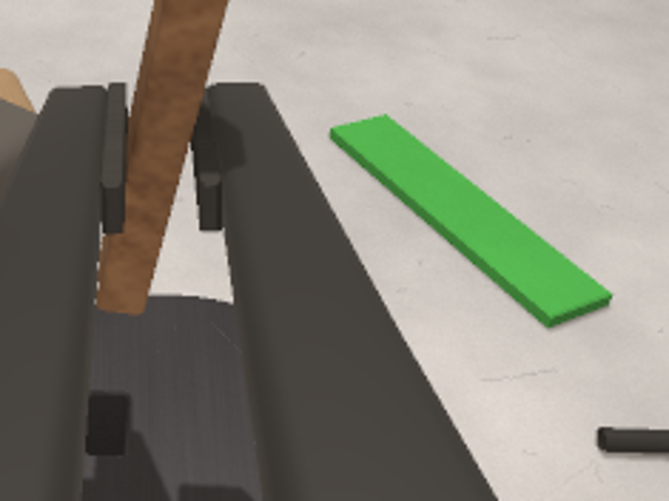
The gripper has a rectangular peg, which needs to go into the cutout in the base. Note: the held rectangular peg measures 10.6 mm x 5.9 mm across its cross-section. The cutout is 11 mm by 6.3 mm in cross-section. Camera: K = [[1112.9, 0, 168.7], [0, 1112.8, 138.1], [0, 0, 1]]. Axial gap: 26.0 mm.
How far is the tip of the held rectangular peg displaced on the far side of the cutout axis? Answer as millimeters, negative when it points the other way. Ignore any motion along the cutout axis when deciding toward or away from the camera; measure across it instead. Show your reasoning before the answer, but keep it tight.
Leading end at (122, 278), cutout at (107, 422)
Gap along the axis ≈ 26.0 mm
Pushed straight in, it lands at (110, 424)
Its miss has a component of 2.4 px towards the camera
Scale that way ≈ 5.54 px/mm
Offset = 2.4 / 5.54 = 0.4 mm
Answer: -0.4
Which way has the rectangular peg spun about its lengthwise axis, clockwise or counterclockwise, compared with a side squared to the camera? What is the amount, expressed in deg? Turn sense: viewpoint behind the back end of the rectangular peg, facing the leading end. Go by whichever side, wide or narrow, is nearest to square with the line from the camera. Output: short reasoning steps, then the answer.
Across its leading end, its midline runs from (98, 275) to (145, 281)
Square to the camera, that would run from (98, 272) to (145, 284)
So it's rolled about 8° counterclockwise
Answer: 8° counterclockwise
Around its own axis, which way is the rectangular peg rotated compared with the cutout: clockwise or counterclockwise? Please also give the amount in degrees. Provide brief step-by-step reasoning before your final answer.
Across its leading end, its midline runs from (98, 275) to (145, 281)
Matched to the cutout, that would run from (98, 275) to (145, 280)
So it's rolled about 1° clockwise
Answer: 1° clockwise
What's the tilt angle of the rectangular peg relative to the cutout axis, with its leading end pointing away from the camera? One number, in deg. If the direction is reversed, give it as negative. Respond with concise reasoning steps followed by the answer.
Leading end at (122, 278)
30 mm back along its center line: (164, 101)
If it were straight, that would be at (138, 67)
The difference has a component of 26.2 px towards the camera
At about 4.65 px/mm, that's 26.2 / 4.65 = 5.6 mm
Its back end leans asin(5.6 / 30) = 11° that way, so its leading end points away from the camera
Answer: 11
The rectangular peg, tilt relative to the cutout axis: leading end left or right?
Left
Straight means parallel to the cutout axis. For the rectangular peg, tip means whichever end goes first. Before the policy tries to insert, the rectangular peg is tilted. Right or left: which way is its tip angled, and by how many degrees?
Left, 6 degrees
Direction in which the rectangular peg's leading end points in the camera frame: [-0.18, 0.71, 0.68]
